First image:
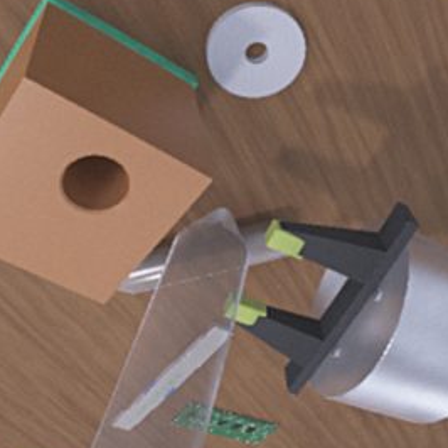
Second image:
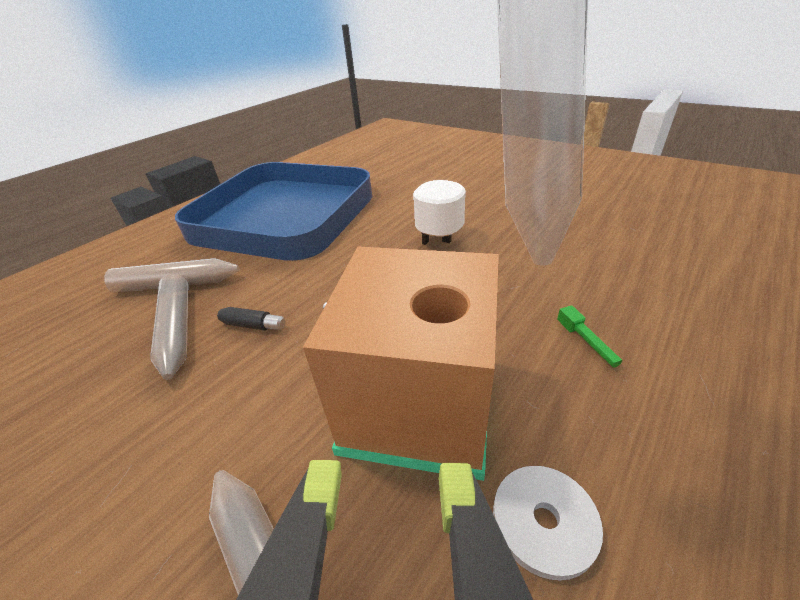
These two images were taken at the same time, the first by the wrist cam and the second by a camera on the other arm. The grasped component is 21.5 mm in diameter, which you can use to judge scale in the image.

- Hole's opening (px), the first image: x=95, y=185
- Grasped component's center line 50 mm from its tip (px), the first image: x=185, y=333
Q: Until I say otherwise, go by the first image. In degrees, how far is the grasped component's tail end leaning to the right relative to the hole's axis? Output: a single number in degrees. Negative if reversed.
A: -17
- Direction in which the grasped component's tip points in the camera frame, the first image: [0.27, -0.55, 0.79]
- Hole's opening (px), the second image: x=439, y=302
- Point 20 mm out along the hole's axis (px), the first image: x=94, y=219
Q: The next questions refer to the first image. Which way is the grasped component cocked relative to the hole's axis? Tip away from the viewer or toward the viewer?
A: Away
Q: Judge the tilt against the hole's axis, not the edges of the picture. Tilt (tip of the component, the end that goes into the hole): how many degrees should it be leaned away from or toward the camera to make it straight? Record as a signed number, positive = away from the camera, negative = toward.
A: -4°
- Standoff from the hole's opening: 40.5 mm
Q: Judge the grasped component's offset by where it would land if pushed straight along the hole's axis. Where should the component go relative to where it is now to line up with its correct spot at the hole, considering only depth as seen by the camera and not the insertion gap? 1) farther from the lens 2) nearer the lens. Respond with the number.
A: 1
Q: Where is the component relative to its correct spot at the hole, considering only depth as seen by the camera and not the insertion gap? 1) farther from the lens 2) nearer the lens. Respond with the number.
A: 2
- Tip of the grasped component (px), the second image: x=543, y=262
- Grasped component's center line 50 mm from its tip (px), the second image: x=541, y=86
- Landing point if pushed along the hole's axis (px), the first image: x=207, y=143
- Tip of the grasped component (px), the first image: x=222, y=215
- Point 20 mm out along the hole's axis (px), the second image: x=439, y=266
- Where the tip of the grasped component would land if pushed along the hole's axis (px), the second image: x=525, y=349
